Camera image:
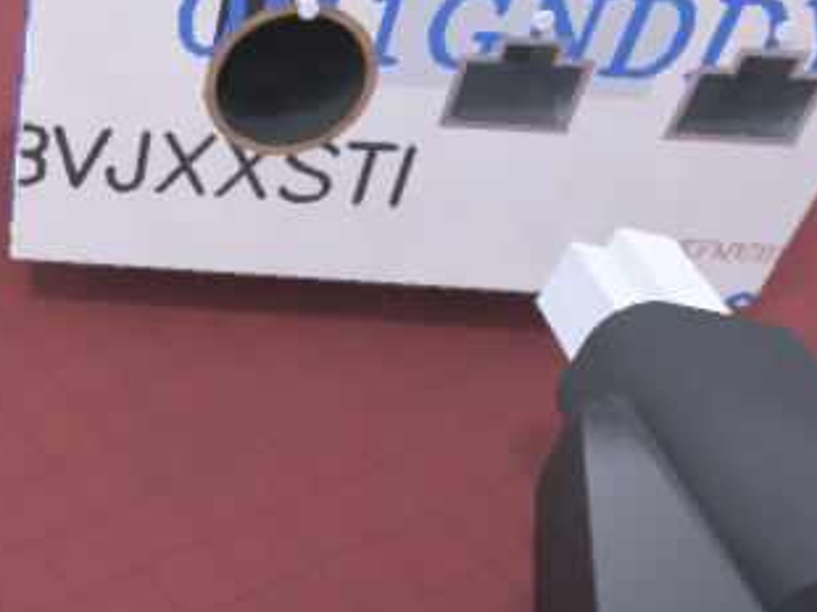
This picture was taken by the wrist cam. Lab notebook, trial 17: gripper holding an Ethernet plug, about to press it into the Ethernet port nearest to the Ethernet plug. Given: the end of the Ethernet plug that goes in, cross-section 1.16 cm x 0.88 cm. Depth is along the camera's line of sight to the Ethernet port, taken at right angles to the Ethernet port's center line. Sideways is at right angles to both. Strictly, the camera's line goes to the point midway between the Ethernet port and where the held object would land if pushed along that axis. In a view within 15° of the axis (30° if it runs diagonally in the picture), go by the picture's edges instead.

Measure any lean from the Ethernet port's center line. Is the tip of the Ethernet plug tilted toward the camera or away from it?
away

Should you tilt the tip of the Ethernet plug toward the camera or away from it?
toward

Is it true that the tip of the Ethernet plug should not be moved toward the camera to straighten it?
No

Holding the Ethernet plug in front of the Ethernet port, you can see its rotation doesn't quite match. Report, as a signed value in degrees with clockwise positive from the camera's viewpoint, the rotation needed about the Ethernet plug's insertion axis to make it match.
-9.3 degrees

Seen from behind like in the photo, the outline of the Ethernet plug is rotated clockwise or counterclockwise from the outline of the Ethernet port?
clockwise

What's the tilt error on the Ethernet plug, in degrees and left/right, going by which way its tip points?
4.0° left

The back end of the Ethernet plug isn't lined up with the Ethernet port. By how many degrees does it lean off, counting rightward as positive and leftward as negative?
+4.0°

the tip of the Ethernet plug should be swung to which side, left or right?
right

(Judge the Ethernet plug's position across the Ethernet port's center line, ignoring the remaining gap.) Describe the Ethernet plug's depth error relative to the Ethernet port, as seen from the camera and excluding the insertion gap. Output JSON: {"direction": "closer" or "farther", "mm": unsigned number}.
{"direction": "farther", "mm": 5.0}
